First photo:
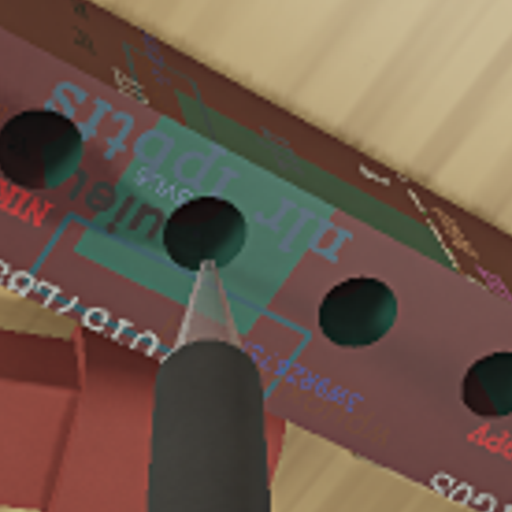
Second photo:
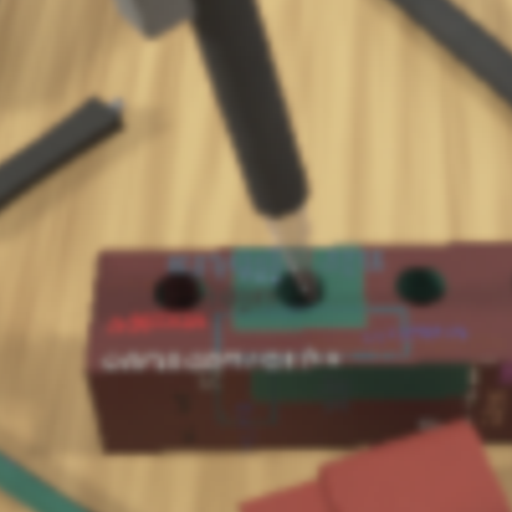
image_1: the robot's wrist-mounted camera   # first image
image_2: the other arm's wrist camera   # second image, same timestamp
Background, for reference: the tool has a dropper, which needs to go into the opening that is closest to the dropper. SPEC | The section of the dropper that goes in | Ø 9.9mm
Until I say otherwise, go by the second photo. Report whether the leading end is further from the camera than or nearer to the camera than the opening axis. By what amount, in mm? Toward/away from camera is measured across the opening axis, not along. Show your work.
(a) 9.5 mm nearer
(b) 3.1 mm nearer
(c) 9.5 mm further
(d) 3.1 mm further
The second photo: leading end at [311, 295], opening at [300, 288]
The first photo: leading end at [208, 265], opening at [205, 234]
Let g be the gap along the axis, d the offset away from the second photo's camera, and s the offset to the right in the second photo
s ≈ 2.3 mm
In the second photo it looks -1.5 mm out along the axis: 0.61 g + 0.79 d - 0.01 s = -1.5
In the first photo it looks 4.1 mm out along the axis: 0.49 g - 0.58 d + 0.65 s = 4.1
Solving: g = 1.6 mm, d = -3.1 mm
Answer: b

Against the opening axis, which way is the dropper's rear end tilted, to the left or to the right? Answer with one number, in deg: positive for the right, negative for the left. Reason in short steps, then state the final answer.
Leading end at [311, 295]
50 mm back along its center line: [262, 136]
If it were straight, that would be at [307, 131]
The difference has a component of 46.0 px to the left
At about 5.42 px/mm, that's 46.0 / 5.42 = 8.5 mm
Its rear end leans asin(8.5 / 50) = 10° that way, so its leading end points to the right
Answer: -10
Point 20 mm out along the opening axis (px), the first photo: [228, 311]
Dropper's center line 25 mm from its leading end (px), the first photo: [208, 353]
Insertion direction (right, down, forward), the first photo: [-0.15, -0.37, 0.92]
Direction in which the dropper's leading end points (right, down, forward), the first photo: [-0.01, -0.29, 0.96]
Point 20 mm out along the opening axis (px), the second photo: [298, 228]
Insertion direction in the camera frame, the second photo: [-0.01, 0.67, 0.74]
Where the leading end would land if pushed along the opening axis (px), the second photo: [311, 300]
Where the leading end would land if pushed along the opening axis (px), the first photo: [206, 259]
